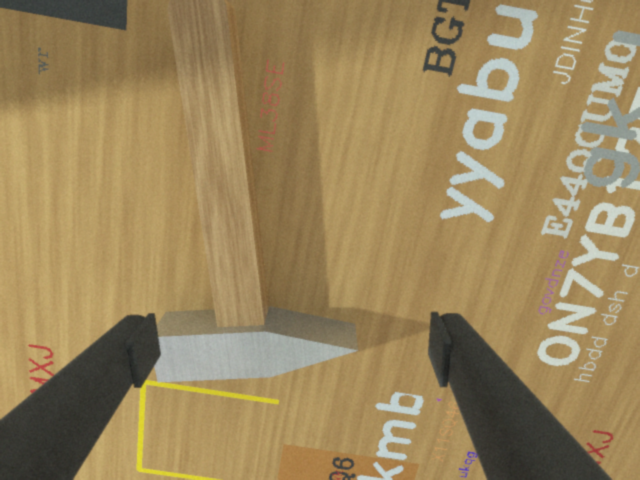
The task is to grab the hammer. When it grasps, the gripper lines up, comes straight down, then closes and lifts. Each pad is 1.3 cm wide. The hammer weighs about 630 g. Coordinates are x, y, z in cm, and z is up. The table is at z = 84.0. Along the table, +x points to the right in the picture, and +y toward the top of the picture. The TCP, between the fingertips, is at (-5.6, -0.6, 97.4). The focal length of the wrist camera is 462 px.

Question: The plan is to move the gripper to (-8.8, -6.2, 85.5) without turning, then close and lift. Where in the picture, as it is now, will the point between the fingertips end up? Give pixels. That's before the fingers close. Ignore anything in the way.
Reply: (251, 310)

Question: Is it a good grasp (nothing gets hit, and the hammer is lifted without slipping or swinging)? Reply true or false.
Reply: true

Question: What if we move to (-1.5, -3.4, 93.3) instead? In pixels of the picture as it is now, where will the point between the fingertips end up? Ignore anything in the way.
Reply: (411, 341)

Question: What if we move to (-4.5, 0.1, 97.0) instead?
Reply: (331, 305)

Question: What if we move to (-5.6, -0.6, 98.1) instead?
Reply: (291, 347)

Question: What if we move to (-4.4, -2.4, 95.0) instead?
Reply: (332, 345)

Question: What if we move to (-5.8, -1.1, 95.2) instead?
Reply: (289, 313)

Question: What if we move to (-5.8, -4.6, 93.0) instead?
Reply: (297, 363)

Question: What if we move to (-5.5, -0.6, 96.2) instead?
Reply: (296, 311)
